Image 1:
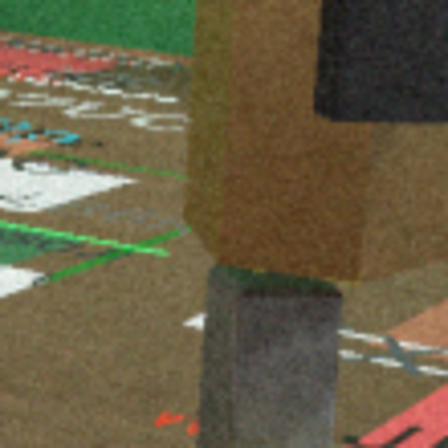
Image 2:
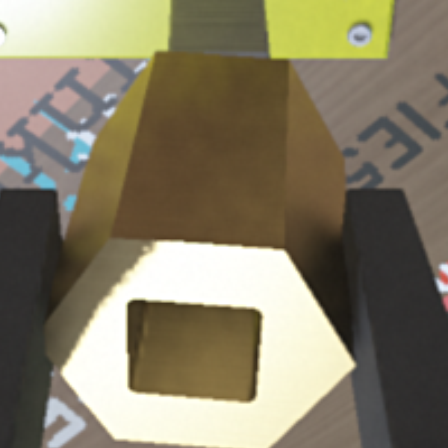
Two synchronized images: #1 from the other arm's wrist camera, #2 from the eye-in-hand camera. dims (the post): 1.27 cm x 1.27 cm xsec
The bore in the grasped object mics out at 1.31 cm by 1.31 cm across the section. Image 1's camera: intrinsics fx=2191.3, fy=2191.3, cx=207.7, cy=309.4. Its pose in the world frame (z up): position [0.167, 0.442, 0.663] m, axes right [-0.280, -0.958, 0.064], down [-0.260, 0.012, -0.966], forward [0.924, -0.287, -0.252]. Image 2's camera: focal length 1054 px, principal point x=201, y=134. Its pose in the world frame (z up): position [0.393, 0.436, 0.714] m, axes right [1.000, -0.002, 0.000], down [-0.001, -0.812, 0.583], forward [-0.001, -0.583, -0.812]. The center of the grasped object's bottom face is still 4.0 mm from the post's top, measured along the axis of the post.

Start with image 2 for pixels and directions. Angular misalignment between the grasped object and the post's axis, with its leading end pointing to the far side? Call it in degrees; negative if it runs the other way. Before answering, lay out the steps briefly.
Leading end at x=218, y=148
30 mm back along its center line: x=197, y=317
If it were straight, that would be at x=222, y=324
The difference has a component of 6.9 px to the near side
At about 7.03 px/mm, that's 6.9 / 7.03 = 1.0 mm
Its tail end leans asin(1.0 / 30) = 2° that way, so its leading end points to the far side
Answer: +2

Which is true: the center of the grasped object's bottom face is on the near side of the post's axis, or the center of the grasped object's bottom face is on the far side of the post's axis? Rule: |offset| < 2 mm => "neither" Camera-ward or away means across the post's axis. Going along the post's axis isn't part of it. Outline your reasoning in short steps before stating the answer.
Image 2: leading end at x=218, y=148, post at x=218, y=100
Image 1: leading end at x=315, y=240, post at x=275, y=274
Let g be the gap along the axis, d the offset away from image 2's camera, and s the offset to the right in image 2
s ≈ -0.2 mm
In image 2 it looks 6.0 mm out along the axis: 0.56 g + 0.83 d = 6.0
In image 1 it looks 4.3 mm out along the axis: 0.97 g + 0.08 d + 0.22 s = 4.3
Solving: g = 4.1 mm, d = 4.5 mm
Answer: Far side

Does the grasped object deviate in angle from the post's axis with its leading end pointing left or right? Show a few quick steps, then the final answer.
Leading end at x=218, y=148
30 mm back along its center line: x=197, y=317
If it were straight, that would be at x=222, y=324
The difference has a component of 24.7 px left
At about 9.91 px/mm, that's 24.7 / 9.91 = 2.5 mm
Its tail end leans asin(2.5 / 30) = 5° that way, so its leading end points right
Answer: Right

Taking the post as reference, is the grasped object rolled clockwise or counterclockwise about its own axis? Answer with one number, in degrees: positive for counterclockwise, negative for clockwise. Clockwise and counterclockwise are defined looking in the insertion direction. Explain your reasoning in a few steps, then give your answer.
Across its leading end, its midline runs from x=101, y=139 to x=336, y=156
Matched to the post, that would run from x=101, y=142 to x=337, y=154
So it's rolled about 2° clockwise
Answer: -2
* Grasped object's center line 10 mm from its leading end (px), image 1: x=322, y=155
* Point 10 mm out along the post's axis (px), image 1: x=281, y=188
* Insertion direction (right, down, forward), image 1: [-0.06, 0.97, 0.25]
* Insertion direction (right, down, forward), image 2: [0.00, -0.58, 0.81]
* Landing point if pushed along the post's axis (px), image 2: x=217, y=129
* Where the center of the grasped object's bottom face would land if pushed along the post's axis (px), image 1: x=312, y=274
